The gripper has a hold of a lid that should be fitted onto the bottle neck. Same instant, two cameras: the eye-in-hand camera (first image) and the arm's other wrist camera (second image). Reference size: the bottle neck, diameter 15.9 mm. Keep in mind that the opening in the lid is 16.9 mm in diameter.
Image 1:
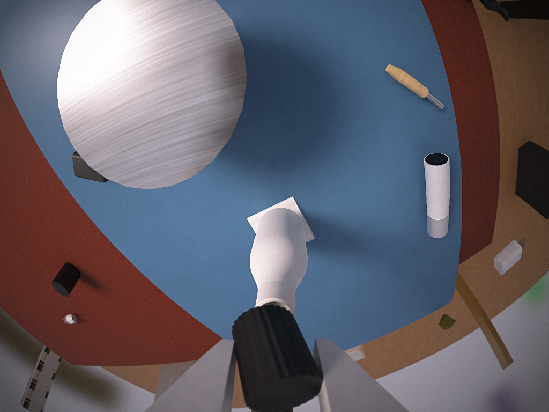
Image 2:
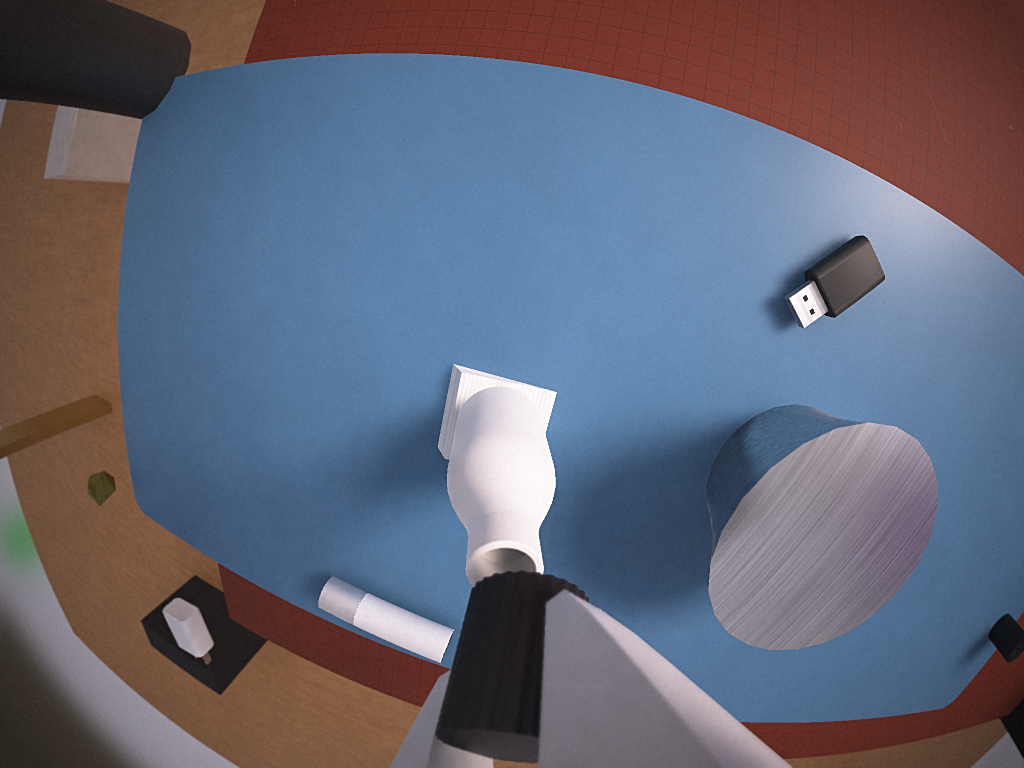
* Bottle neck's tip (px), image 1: (274, 313)
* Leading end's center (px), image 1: (263, 327)
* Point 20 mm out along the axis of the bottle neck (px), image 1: (271, 354)
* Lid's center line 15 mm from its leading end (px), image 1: (274, 361)
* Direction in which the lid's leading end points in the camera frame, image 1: [-0.25, -0.32, 0.92]
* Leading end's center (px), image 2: (530, 604)
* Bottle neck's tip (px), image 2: (504, 571)
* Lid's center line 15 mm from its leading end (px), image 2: (519, 677)
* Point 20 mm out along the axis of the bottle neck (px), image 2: (507, 646)
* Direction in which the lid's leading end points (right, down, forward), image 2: [0.14, -0.51, 0.85]
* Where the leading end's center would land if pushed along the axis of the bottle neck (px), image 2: (526, 569)
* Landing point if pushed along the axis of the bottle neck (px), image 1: (266, 307)

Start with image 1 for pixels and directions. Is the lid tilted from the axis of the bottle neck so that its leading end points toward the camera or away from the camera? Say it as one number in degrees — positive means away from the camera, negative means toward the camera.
+2

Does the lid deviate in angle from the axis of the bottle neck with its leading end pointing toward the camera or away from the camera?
Away

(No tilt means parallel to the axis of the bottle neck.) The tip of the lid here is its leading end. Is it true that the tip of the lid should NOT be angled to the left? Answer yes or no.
yes

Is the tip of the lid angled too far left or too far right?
Too far left

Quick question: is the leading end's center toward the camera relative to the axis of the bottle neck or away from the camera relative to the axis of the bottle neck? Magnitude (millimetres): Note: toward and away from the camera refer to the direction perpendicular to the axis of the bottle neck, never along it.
2.7 mm toward

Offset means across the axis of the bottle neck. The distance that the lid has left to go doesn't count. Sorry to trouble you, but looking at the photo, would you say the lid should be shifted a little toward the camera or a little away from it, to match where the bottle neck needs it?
away

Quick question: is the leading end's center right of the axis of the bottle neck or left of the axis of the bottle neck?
Left

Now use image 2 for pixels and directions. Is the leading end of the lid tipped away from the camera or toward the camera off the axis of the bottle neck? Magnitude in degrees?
13° toward

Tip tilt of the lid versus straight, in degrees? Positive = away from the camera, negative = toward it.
-13°
